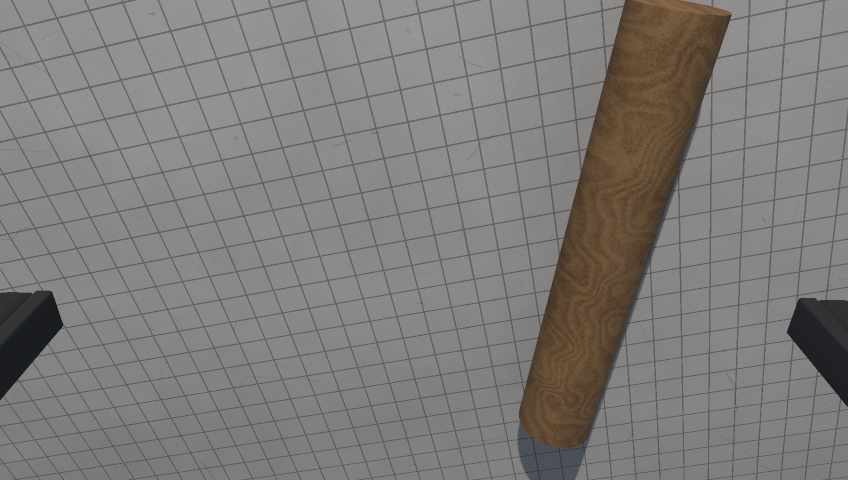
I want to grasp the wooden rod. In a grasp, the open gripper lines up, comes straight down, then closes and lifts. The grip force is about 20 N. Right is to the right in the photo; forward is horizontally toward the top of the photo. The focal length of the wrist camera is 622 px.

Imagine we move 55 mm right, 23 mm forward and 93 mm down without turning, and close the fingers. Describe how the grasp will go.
It's held firmly, and lifts cleanly.

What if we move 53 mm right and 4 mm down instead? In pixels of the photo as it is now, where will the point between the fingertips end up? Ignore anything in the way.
[784, 297]

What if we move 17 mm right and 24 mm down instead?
[521, 232]

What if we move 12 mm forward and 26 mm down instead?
[425, 165]
